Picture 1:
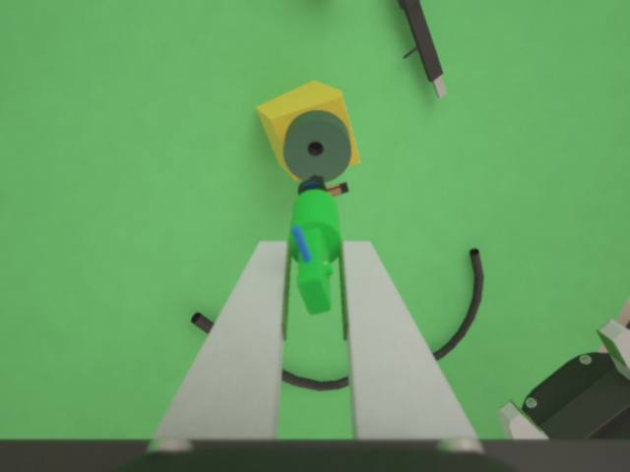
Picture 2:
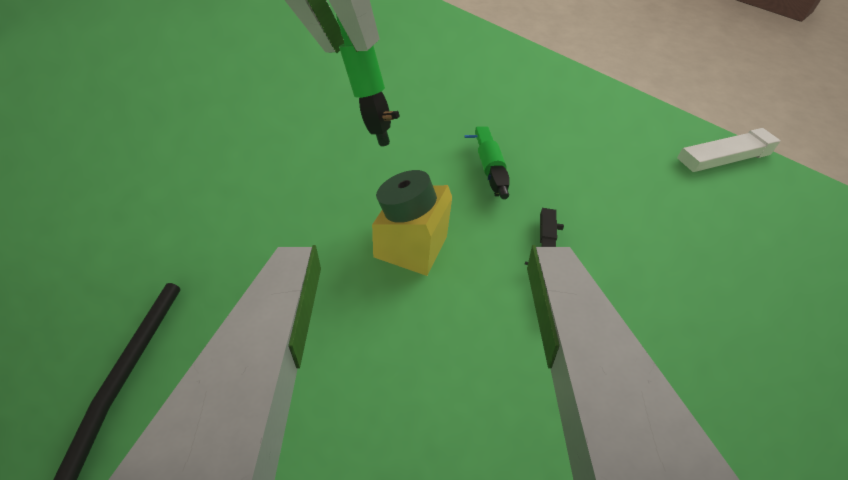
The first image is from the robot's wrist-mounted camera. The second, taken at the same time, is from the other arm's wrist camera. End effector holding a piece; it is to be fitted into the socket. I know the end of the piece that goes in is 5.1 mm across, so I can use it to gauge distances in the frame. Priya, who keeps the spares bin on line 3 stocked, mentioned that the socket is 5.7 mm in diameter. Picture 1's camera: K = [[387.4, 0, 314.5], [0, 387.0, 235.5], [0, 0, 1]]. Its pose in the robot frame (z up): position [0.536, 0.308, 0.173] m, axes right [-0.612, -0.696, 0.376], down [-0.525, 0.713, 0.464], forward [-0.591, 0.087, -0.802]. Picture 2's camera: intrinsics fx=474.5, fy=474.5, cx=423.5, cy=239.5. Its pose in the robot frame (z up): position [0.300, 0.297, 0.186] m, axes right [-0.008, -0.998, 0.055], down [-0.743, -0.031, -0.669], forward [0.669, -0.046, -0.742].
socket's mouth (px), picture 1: [315, 149]
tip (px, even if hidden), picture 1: [315, 181]
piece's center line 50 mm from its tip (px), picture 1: [314, 262]
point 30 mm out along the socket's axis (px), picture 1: [315, 189]
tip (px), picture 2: [384, 144]
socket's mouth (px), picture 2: [404, 184]
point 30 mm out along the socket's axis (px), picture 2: [379, 127]
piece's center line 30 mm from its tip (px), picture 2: [364, 75]
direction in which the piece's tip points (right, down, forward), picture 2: [0.23, 0.82, 0.52]
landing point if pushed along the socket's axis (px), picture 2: [402, 185]
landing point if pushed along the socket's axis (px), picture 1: [315, 152]
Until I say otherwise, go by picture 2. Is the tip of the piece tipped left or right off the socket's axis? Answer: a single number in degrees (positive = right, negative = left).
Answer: -6.8
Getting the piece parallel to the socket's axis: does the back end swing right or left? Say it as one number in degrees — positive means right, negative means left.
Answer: -6.8
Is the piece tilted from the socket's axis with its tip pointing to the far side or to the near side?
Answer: near side
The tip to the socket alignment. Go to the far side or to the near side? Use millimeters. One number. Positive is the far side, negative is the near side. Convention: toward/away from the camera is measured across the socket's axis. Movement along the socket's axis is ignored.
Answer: +0.9
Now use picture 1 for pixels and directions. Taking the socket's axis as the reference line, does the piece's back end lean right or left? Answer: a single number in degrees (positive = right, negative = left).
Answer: -0.2
